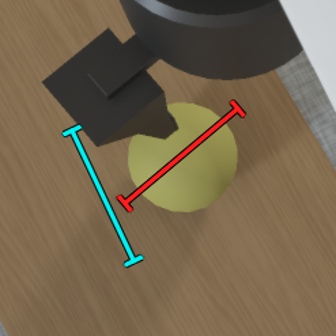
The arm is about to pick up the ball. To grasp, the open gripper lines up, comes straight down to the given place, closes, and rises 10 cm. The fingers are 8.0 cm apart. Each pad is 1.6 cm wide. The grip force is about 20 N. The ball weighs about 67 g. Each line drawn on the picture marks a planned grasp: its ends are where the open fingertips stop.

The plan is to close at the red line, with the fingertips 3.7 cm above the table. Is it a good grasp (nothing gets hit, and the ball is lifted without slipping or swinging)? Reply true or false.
true
